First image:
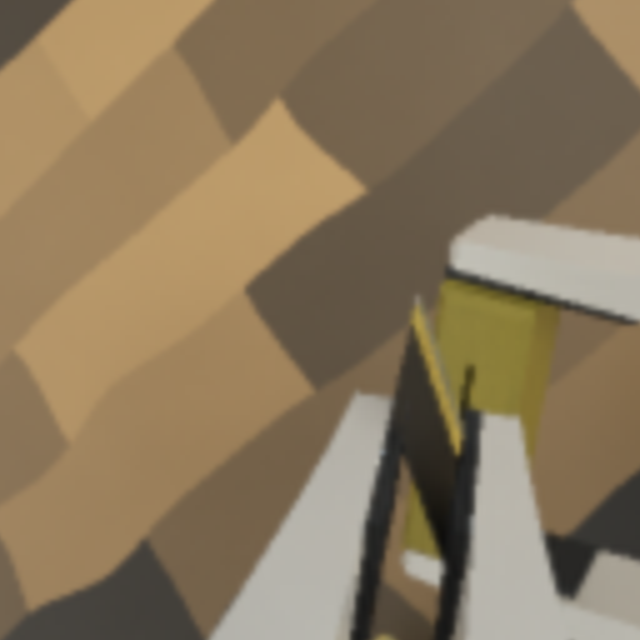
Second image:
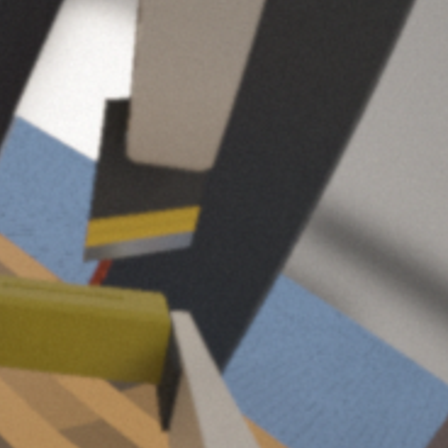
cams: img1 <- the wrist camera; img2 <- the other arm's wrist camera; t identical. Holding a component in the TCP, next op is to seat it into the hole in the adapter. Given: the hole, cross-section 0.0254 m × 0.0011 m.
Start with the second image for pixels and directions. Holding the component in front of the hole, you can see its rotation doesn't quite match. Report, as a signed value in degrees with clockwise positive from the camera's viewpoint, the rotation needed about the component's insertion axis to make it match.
+25 degrees
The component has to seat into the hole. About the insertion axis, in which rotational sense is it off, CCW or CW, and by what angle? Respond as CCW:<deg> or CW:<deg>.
CCW:25
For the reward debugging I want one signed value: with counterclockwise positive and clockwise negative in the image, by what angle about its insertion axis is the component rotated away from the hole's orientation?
25°
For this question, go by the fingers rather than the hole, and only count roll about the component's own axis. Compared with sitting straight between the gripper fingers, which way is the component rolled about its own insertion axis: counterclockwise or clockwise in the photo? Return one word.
counterclockwise
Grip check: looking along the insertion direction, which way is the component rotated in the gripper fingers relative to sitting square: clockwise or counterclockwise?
Counterclockwise
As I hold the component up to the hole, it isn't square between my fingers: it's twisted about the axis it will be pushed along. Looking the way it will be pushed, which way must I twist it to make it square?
Clockwise
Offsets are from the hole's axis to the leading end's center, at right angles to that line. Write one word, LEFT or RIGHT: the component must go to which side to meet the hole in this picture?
LEFT
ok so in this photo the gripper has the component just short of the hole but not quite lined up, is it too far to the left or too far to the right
too far to the right
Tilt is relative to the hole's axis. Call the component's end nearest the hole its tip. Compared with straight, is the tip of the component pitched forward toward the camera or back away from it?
The tip is pitched back away from the camera.
